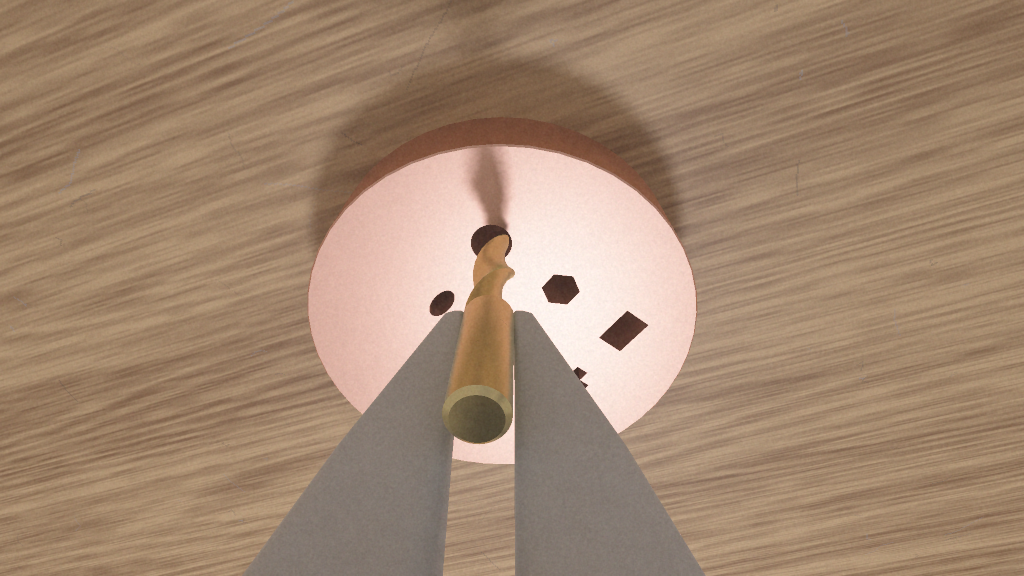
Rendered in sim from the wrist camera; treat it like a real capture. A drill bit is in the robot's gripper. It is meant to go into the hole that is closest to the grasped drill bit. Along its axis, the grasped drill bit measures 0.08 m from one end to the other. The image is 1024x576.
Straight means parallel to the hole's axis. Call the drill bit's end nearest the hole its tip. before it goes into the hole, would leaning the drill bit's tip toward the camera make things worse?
no
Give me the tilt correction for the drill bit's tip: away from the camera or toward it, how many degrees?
Toward the camera, 9°
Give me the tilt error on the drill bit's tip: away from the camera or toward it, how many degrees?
Away from the camera, 9°
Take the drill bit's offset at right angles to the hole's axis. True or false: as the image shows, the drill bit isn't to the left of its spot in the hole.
True
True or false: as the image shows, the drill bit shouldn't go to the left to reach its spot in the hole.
False
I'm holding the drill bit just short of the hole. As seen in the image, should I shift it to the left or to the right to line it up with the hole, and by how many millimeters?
To the left, 1.6 mm
